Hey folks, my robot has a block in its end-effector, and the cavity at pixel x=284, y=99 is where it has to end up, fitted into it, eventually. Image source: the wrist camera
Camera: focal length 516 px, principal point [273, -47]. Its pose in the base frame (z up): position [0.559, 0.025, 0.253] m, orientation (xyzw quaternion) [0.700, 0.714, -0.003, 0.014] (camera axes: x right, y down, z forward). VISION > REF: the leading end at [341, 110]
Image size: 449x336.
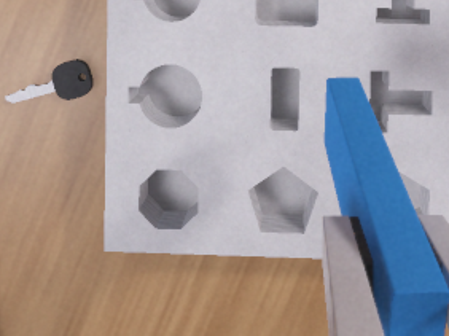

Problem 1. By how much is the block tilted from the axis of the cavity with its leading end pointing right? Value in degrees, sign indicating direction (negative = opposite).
-2

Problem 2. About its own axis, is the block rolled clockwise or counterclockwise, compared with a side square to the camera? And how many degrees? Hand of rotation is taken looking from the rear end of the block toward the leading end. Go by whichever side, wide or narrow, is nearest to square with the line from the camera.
Clockwise, 18 deg

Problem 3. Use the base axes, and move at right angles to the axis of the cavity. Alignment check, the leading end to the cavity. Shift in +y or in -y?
-y

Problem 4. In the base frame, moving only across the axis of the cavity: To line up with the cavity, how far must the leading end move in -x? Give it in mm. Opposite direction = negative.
-9.6

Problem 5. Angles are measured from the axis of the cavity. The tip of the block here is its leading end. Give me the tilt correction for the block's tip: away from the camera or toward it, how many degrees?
Away from the camera, 15°

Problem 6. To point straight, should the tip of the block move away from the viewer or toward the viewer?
away

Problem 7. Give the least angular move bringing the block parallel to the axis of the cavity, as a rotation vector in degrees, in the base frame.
[5, -15, 0]

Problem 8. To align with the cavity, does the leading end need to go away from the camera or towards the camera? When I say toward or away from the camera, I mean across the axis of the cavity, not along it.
Away

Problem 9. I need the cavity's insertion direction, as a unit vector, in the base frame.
[0.00, 0.00, -1.00]

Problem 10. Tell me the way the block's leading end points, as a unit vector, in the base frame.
[-0.25, -0.08, -0.96]
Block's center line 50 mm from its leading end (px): [374, 215]
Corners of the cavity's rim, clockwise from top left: [271, 67], [299, 68], [298, 131], [270, 130]
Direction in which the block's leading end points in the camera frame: [-0.05, -0.27, 0.96]
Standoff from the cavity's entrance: 44.6 mm
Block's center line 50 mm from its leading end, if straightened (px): [361, 171]
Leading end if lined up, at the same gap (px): [284, 135]
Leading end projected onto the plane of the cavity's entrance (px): [330, 79]
